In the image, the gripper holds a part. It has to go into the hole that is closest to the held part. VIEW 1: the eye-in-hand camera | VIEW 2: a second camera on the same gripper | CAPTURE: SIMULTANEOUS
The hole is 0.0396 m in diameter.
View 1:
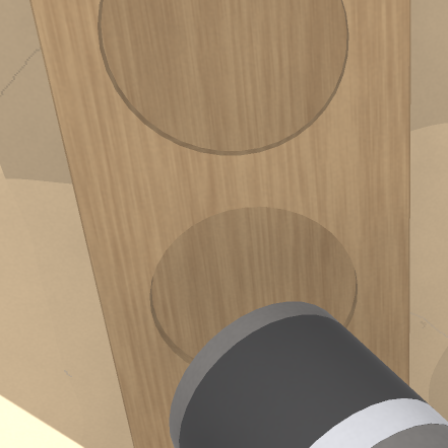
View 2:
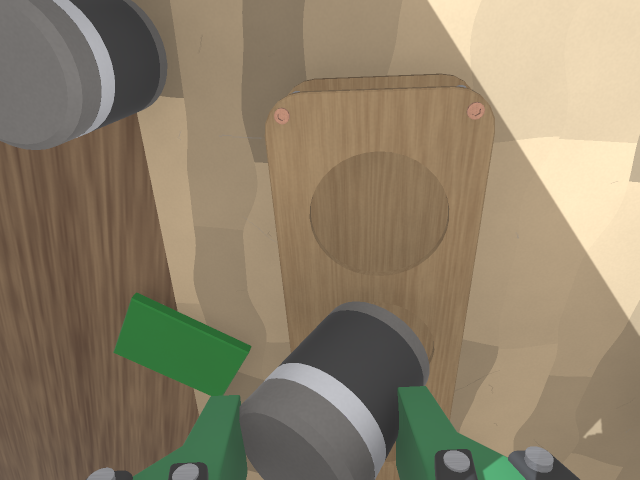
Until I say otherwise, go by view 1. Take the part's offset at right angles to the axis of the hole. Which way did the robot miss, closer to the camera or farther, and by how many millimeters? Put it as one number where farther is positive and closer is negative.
+10.8 mm
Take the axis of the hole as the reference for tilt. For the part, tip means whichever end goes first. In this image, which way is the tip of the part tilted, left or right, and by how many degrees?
Left, 26 degrees
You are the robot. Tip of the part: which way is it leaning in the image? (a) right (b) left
b
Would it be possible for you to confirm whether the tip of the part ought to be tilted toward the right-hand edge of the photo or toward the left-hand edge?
It ought to be tilted toward the right-hand edge.
